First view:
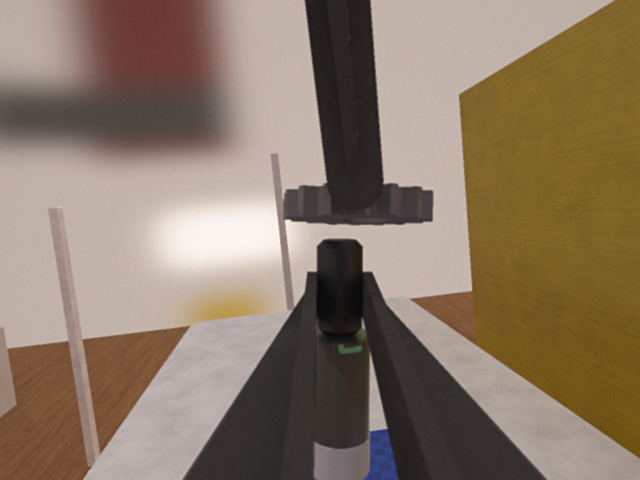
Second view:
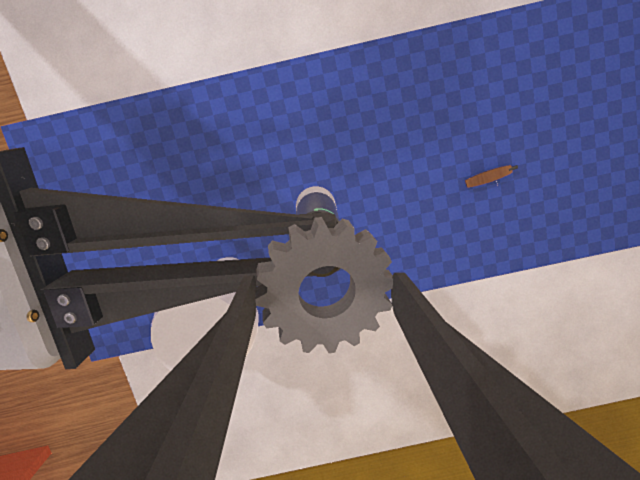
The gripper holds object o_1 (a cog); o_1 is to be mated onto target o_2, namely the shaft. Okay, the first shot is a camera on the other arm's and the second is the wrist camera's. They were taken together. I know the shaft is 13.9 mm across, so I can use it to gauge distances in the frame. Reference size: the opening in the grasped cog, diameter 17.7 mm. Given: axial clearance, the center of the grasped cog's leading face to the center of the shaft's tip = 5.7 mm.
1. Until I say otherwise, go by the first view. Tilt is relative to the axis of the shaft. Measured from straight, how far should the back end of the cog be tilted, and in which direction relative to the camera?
6.4°, toward the camera
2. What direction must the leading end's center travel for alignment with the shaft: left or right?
Left
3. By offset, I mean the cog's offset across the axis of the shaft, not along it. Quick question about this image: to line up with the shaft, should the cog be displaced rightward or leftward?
It should be displaced leftward.
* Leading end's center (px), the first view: (357,220)
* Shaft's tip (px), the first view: (339,239)
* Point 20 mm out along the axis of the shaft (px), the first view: (340,171)
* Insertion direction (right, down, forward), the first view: [0.00, 1.00, 0.08]
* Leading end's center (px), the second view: (323,281)
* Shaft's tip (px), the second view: (322,260)
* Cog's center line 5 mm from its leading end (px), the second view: (325,288)
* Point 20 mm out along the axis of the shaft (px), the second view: (325,286)
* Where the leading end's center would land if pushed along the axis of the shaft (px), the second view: (322,274)
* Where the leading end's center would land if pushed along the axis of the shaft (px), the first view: (357,239)
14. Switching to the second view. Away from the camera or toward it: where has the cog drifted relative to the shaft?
Away from it
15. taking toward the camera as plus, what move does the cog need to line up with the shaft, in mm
+5.1 mm
